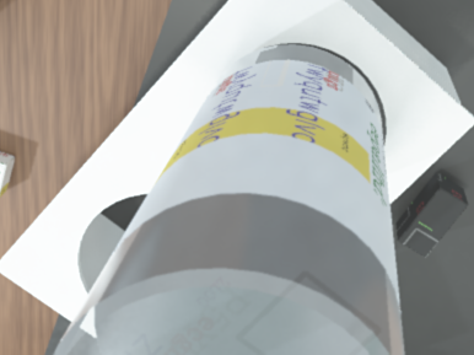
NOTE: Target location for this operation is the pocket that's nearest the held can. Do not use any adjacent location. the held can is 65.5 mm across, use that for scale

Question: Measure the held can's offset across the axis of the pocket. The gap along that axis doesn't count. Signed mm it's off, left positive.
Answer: 1.4 mm
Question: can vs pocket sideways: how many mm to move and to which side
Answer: 1.4 mm, right
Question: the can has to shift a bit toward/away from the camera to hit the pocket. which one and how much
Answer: away, 1.3 mm
